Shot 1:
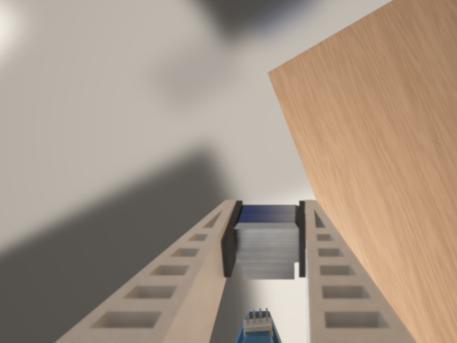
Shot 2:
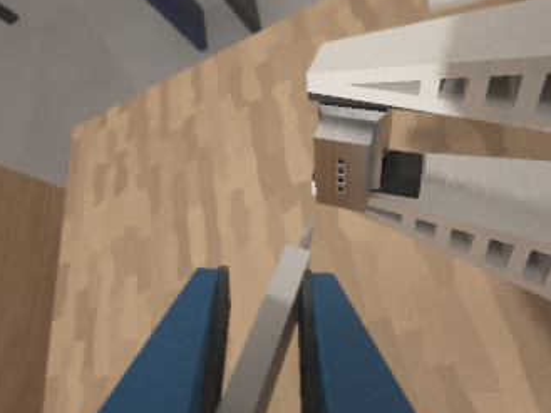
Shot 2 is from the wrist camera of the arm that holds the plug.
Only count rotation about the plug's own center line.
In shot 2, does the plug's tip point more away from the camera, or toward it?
Away
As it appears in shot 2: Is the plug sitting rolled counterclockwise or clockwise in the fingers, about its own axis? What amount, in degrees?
Counterclockwise, 1 degree
